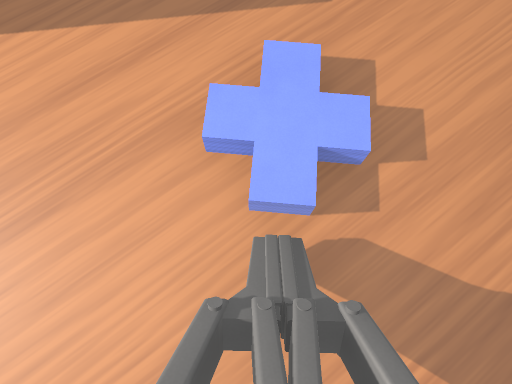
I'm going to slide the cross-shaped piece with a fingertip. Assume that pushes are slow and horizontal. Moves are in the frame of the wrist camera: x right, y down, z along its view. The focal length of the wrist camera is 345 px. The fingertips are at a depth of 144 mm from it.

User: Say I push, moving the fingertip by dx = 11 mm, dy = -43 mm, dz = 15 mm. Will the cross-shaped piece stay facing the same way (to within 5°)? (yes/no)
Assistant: no

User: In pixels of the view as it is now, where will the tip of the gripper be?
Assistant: [299, 151]

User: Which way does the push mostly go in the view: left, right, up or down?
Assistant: up

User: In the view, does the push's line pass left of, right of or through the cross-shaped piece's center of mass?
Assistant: Right of it
